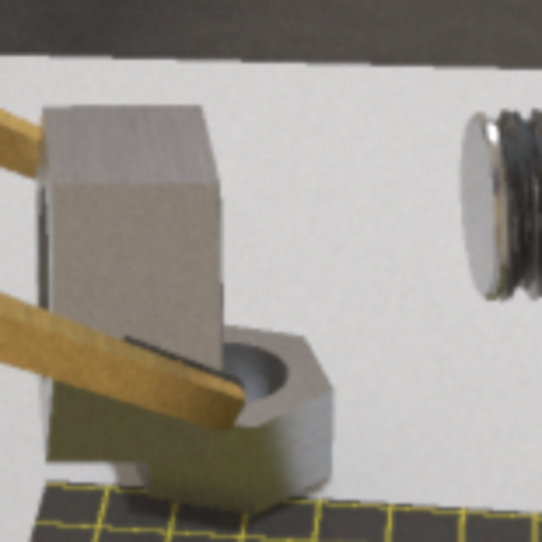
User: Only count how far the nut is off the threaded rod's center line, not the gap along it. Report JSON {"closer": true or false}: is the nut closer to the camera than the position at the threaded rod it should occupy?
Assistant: {"closer": false}
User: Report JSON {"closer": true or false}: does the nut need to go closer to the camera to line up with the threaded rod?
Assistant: {"closer": true}
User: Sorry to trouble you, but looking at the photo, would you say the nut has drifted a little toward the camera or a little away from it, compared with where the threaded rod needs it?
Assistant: away
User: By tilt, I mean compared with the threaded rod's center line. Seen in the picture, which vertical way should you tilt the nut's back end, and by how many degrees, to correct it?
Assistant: Down, 2°
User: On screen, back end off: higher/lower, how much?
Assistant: Higher, 2°
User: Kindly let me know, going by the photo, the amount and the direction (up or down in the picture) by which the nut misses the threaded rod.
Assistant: Down, 7.7 mm
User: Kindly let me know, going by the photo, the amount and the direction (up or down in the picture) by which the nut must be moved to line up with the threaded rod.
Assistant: Up, 7.7 mm
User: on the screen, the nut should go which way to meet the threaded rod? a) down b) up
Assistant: b
